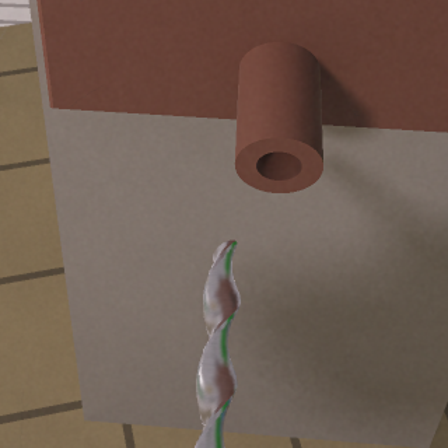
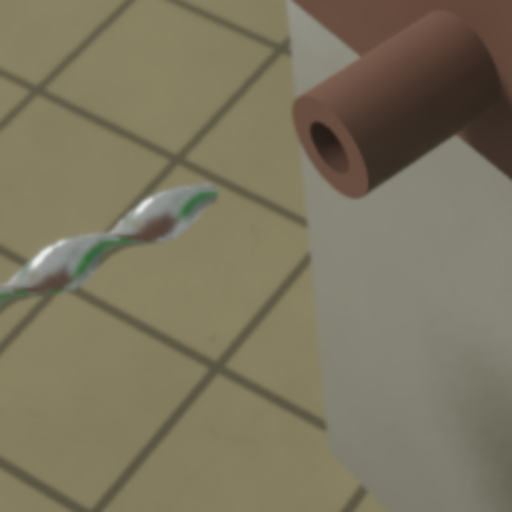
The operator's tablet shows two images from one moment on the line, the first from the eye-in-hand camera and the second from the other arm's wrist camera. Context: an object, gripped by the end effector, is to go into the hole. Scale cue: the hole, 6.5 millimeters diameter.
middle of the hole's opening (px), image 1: (278, 166)
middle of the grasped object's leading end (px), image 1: (224, 250)
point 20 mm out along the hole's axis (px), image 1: (278, 289)
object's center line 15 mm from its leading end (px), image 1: (219, 339)
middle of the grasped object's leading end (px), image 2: (208, 195)
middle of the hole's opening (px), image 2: (329, 148)
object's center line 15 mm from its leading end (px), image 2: (91, 253)
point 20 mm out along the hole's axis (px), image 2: (178, 246)
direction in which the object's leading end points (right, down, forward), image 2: [0.76, -0.45, 0.46]
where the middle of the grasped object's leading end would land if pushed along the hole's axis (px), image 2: (290, 142)
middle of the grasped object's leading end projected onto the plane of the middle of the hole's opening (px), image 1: (228, 183)
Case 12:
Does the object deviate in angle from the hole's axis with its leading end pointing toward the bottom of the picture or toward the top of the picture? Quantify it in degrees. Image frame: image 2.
6° down
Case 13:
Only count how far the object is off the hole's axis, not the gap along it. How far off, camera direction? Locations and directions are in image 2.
8 mm too far from the camera.
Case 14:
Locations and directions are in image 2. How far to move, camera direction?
8 mm toward the camera.
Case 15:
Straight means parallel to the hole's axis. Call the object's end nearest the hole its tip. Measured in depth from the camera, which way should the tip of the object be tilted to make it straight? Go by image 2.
Toward the camera
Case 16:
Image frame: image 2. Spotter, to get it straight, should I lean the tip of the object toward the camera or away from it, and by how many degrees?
Toward the camera, 7°
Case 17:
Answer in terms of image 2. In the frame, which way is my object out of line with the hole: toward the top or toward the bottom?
top
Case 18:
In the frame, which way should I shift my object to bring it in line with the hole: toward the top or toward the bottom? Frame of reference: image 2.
bottom
